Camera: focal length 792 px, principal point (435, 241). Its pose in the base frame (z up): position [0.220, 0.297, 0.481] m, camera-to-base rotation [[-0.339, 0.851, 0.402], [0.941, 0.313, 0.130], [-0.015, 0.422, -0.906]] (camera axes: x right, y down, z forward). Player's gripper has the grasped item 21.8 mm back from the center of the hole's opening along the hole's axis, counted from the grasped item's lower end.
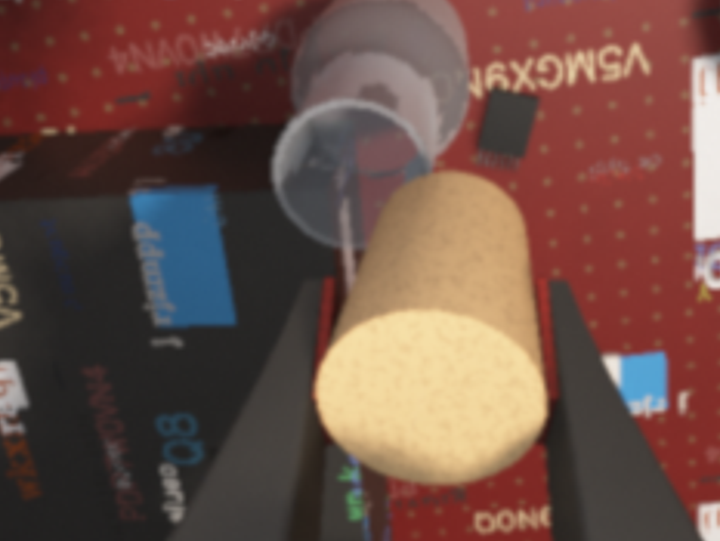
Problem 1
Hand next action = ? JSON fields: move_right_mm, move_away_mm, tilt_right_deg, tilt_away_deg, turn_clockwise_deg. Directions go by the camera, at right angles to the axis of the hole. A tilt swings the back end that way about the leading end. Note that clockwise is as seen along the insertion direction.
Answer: {"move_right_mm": -18.9, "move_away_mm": 0.2, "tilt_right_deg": 3, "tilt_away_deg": -6, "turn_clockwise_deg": 0}
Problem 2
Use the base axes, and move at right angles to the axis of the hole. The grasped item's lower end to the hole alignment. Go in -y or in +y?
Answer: -y
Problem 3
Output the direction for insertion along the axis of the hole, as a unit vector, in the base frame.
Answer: [0.00, 0.00, -1.00]
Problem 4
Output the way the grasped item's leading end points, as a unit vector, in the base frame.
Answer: [-0.12, 0.03, -0.99]
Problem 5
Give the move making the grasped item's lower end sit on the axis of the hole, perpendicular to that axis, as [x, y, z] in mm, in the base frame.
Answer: [3.7, -18.5, 0.0]
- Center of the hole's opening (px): (352, 177)
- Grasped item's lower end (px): (450, 239)
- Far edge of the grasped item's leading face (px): (439, 299)
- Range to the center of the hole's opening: 15.3 cm
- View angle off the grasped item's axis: 31 degrees
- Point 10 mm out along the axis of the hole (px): (346, 197)
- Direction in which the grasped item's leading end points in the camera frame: [0.08, -0.51, 0.85]
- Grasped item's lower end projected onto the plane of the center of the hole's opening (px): (450, 191)
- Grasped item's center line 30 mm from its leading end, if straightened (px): (451, 334)
